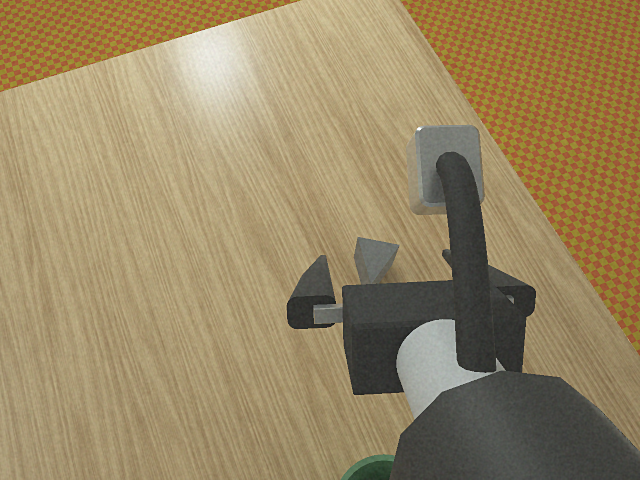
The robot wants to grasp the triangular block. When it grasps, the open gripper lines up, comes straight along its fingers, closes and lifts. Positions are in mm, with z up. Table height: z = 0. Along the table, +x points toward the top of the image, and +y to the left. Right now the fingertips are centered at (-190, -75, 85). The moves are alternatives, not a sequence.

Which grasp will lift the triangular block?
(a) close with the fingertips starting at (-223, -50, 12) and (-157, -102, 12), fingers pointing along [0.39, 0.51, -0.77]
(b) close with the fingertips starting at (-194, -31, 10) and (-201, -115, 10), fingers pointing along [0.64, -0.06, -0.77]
(b)

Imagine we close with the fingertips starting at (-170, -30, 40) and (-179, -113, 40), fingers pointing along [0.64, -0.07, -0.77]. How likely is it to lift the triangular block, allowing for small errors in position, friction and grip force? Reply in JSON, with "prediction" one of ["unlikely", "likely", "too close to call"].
{"prediction": "likely"}

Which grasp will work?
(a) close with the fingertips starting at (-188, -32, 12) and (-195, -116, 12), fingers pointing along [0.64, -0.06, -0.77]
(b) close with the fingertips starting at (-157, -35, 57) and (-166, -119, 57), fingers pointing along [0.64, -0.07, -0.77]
(a)

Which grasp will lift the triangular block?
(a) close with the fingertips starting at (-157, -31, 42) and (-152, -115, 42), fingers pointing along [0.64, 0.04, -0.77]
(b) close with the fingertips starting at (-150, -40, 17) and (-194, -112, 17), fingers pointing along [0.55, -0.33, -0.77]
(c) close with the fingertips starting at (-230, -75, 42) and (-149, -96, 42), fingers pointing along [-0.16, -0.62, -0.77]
(b)

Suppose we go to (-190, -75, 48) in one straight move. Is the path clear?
Yes.

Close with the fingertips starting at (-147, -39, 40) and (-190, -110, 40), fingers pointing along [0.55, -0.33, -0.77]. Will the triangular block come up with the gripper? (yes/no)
yes

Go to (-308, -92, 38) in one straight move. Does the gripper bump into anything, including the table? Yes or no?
Yes

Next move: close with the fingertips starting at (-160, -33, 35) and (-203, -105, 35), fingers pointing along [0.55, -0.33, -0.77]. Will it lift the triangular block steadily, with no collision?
Yes
